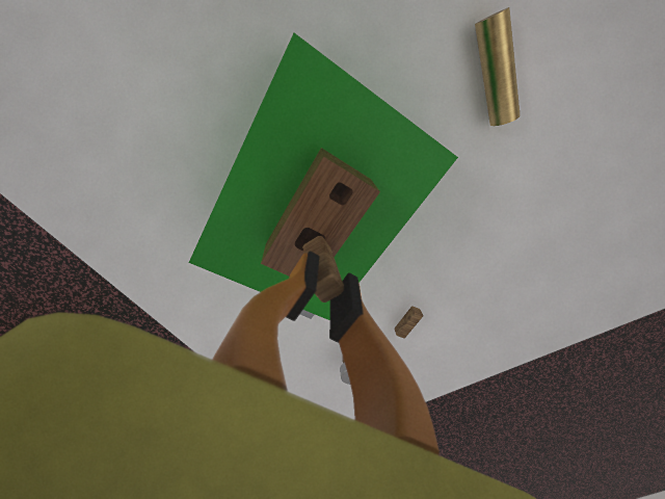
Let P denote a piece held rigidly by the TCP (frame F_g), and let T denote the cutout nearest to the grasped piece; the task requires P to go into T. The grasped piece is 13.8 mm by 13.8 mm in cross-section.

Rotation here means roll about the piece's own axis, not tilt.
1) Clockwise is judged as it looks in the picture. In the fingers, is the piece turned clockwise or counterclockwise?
clockwise
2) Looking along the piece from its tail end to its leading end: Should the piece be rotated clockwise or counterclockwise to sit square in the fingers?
counterclockwise
